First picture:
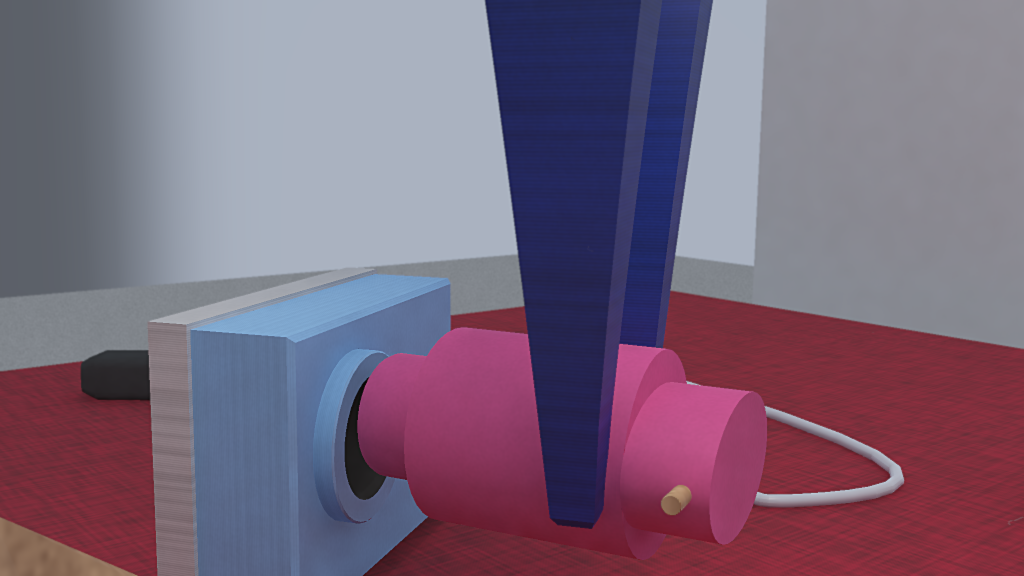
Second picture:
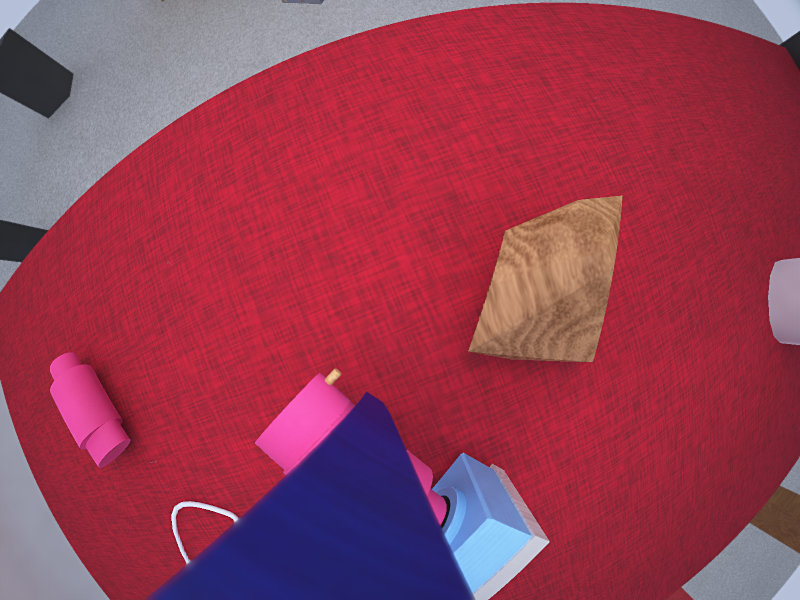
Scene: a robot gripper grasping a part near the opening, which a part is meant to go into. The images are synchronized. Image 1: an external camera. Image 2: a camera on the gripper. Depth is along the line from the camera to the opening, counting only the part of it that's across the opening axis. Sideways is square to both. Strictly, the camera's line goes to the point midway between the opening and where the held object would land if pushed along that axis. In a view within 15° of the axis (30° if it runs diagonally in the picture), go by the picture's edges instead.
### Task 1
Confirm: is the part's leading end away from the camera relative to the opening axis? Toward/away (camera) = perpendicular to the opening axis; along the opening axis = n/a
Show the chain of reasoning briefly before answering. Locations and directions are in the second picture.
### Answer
The second picture: tip at (425, 521), opening at (431, 521)
The first picture: tip at (390, 413), opening at (372, 436)
Let g be the gap along the axis, d the offset away from the second picture's camera, and s the offset downward in the second picture
s ≈ 1.5 mm
In the second picture it looks 2.0 mm out along the axis: 0.91 g + 0.41 d = 2.0
In the first picture it looks -5.0 mm across the axis (down is positive): 0.68 d - 0.73 s = -5.0
Solving: g = 4.8 mm, d = -5.7 mm
=> No
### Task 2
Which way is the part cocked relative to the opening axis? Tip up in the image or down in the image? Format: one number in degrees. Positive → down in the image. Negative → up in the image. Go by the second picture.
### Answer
+8
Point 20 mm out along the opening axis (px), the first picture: (462, 445)
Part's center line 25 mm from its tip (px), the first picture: (498, 429)
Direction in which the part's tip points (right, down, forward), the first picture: [-0.90, -0.08, 0.43]
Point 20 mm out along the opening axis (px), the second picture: (392, 501)
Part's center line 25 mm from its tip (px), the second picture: (379, 488)
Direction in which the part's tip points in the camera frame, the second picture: [0.73, 0.68, -0.01]
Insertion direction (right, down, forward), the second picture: [0.83, 0.56, -0.01]
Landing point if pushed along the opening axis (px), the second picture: (434, 526)
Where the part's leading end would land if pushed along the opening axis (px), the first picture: (368, 411)
